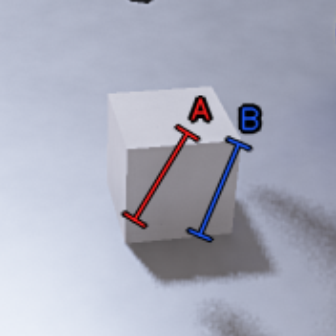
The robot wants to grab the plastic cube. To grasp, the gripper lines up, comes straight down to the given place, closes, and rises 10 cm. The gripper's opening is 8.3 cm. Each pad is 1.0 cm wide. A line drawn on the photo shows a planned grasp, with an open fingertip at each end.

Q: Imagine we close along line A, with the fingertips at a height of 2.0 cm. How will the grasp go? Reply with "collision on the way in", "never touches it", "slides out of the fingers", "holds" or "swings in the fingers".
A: holds
